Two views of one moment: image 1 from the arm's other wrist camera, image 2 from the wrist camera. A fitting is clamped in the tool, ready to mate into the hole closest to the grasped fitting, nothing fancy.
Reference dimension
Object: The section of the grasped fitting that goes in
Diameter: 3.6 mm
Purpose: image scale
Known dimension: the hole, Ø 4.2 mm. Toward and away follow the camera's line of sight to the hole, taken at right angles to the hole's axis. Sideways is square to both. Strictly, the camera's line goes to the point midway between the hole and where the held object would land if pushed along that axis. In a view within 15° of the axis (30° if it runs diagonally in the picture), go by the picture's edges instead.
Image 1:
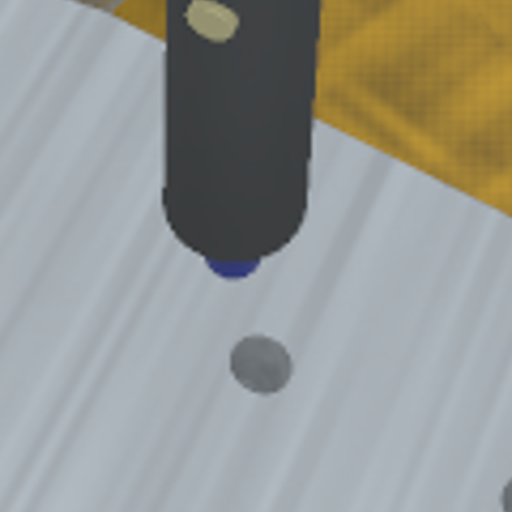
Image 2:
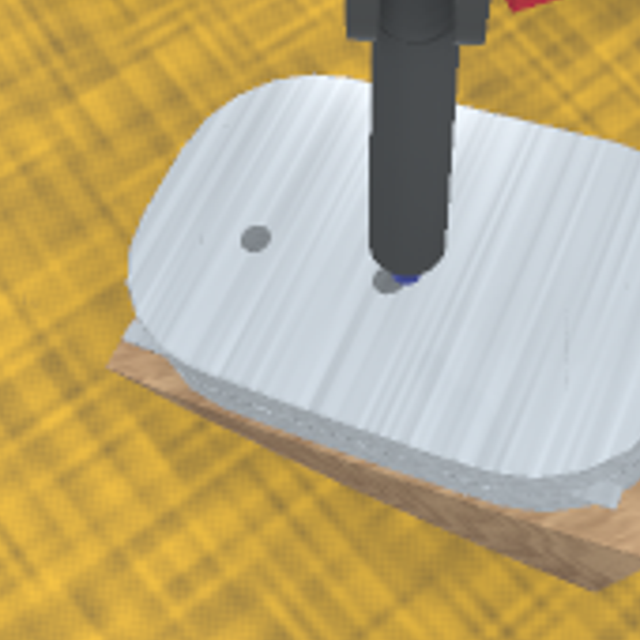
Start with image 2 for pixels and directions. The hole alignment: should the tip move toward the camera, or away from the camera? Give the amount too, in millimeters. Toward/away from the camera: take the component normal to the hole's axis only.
away, 4 mm
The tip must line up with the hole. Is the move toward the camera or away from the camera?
away
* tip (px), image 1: (232, 254)
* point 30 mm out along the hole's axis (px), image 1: (385, 113)
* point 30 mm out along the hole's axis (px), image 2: (334, 144)
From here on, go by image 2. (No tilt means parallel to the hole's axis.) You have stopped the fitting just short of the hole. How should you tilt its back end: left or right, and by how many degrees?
Left, 11°
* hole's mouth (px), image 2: (388, 280)
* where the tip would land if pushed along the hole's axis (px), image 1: (207, 311)
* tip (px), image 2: (406, 272)
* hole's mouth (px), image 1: (260, 364)
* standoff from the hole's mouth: 7 mm
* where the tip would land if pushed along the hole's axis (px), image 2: (417, 301)
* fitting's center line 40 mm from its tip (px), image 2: (414, 60)
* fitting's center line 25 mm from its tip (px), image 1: (242, 27)
